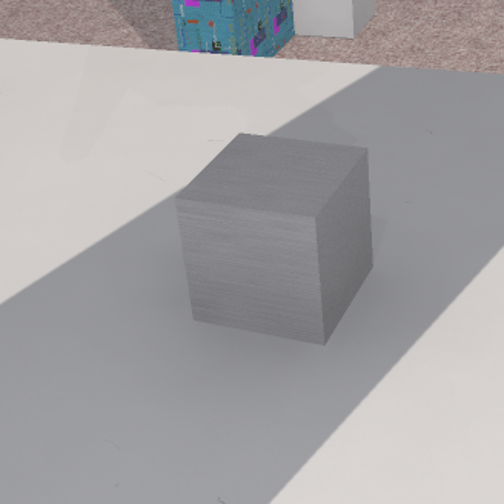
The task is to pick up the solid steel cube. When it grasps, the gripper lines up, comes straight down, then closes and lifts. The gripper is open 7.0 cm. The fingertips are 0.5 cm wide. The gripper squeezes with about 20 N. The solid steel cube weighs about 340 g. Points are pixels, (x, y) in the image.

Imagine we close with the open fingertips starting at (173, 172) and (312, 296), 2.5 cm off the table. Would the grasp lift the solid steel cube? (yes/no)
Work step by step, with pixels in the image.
Way in: clear.
The fingers overlap it by 1.0 cm from their tips.
They meet a corner or a slope.
That's too steep for friction to hold.
Answer: no
